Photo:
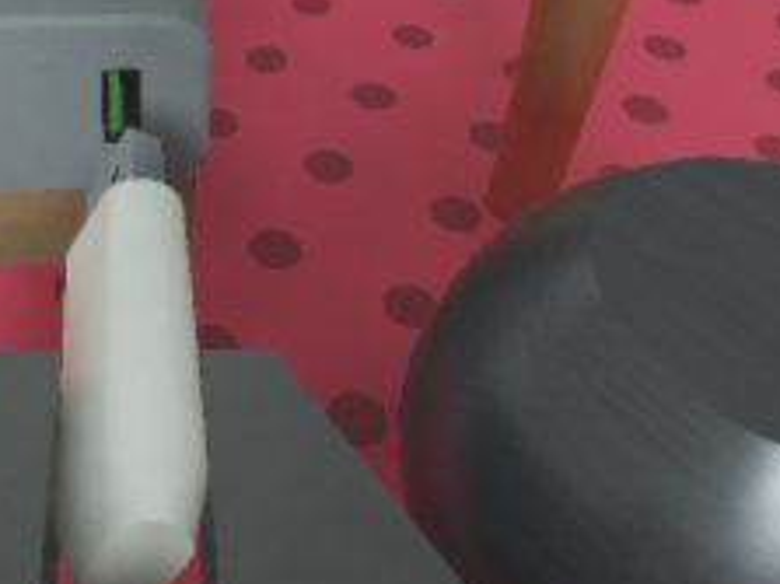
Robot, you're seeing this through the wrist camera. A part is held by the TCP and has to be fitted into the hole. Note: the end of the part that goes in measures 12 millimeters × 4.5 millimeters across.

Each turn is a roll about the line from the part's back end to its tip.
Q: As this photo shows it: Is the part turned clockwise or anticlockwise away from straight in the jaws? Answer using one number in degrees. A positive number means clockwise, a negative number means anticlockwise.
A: +26
